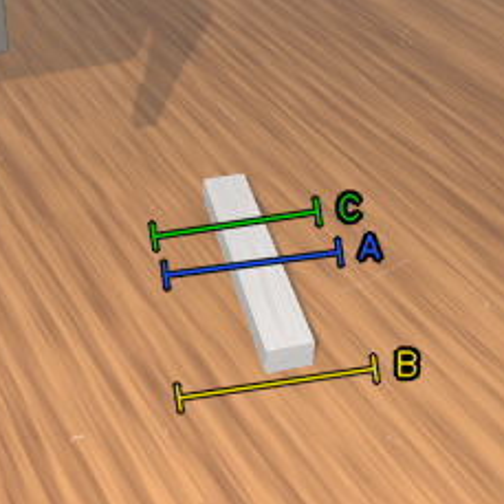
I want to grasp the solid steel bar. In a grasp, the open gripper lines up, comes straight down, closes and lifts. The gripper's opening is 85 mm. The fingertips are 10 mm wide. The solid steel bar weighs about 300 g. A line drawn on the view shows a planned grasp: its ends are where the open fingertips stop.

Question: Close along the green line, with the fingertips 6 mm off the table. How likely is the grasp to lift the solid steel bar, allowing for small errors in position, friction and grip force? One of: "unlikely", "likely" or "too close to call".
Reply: likely
